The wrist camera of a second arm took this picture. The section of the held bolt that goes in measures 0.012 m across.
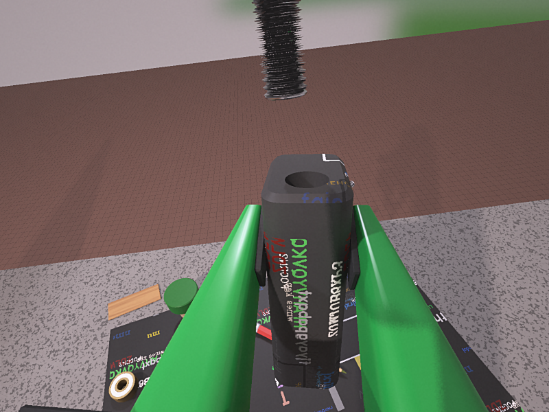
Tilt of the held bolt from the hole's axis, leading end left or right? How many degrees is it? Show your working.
Leading end at [286, 96]
20 mm back along its center line: [277, 9]
If it were straight, that would be at [283, 8]
The difference has a component of 6.5 px left
At about 4.14 px/mm, that's 6.5 / 4.14 = 1.6 mm
Its back end leans asin(1.6 / 20) = 5° that way, so its leading end points right
=> 5° right

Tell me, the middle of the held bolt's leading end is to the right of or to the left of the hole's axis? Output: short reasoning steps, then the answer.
Leading end at [286, 96], hole at [306, 179]
Gap along the axis ≈ 21.8 mm
Pushed straight in, it lands at [288, 171]
Its miss has a component of 18.7 px left
Scale that way ≈ 3.4 px/mm
Offset = 18.7 / 3.4 = 5.5 mm
=> Left

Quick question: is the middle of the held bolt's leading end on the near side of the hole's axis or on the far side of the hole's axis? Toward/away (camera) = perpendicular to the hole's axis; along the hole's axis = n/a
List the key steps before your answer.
Leading end at [286, 96], hole at [306, 179]
Gap along the axis ≈ 21.8 mm
Pushed straight in, it lands at [288, 171]
Its miss has a component of 8.0 px to the far side
Scale that way ≈ 1.24 px/mm
Offset = 8.0 / 1.24 = 6.5 mm
=> Far side
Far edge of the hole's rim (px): [306, 171]
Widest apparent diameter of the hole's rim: 44 px
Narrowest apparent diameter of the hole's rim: 17 px
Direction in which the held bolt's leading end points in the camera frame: [0.13, 0.87, 0.47]
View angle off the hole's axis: 68°
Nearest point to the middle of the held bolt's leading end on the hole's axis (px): [307, 98]
